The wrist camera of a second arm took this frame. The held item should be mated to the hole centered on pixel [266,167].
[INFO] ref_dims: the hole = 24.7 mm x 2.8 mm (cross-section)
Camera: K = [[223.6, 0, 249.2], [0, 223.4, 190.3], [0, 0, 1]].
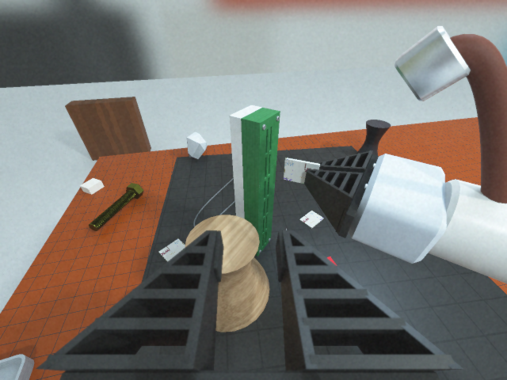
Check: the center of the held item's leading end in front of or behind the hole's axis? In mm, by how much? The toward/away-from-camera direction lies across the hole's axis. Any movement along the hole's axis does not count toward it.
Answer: Can't tell exactly from this view: somewhere between 5.0 mm in front and 6.0 mm behind. A closer look or another angle would help.

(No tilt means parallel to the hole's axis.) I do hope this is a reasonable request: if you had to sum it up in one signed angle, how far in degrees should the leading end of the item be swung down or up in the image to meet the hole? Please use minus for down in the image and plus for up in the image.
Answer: +7°

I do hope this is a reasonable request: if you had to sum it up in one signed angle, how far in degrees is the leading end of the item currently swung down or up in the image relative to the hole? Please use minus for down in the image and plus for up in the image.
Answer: -7°

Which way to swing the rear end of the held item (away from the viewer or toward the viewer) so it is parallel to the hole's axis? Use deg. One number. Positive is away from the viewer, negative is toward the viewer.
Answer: -9

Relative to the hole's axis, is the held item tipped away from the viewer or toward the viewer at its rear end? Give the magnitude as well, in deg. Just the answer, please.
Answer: 9° away
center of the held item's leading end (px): (284, 168)
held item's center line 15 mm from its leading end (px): (299, 171)
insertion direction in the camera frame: [-0.82, -0.34, 0.45]
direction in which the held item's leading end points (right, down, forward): [-0.92, -0.23, 0.33]
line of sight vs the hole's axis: 65°
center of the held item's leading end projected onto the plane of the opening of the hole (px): (266, 162)
